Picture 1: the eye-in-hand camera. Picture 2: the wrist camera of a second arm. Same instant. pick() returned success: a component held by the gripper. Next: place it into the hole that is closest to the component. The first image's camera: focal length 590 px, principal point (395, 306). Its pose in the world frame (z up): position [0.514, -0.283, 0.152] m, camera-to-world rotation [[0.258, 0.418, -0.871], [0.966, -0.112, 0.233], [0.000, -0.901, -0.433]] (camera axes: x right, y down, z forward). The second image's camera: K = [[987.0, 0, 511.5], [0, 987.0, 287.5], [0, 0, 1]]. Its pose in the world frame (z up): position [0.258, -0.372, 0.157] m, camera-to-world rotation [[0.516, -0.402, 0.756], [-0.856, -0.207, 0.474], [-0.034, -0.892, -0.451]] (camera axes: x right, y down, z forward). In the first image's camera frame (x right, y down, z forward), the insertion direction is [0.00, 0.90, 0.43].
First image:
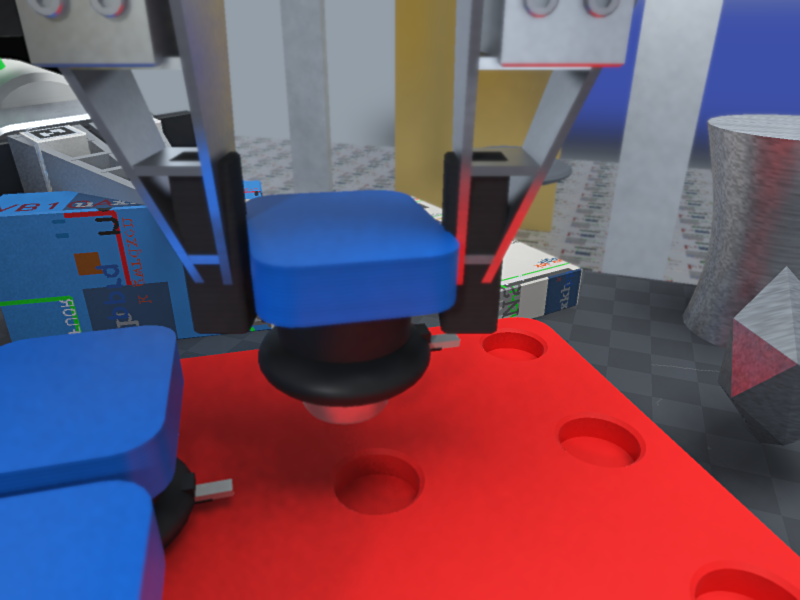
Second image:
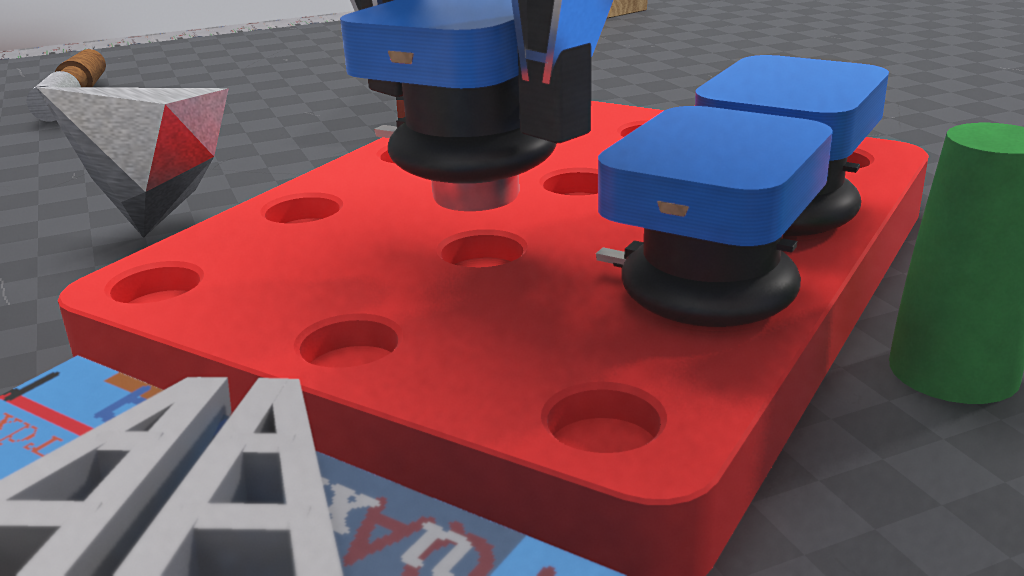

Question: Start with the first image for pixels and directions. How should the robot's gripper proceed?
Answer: Move the component 6 mm to the right and 7 mm toward the viewer. Then slide it straight in.
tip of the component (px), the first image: (346, 399)
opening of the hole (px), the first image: (376, 479)
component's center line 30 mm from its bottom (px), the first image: (343, 263)
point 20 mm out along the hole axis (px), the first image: (375, 398)
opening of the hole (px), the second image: (481, 247)
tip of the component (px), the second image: (476, 196)
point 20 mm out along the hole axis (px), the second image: (477, 160)
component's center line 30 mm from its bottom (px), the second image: (466, 48)
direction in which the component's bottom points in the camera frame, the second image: [0.05, 0.90, 0.44]
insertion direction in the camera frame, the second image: [0.03, 0.89, 0.45]
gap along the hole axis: 16 mm
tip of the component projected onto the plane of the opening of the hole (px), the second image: (479, 265)
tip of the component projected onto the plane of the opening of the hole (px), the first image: (348, 458)
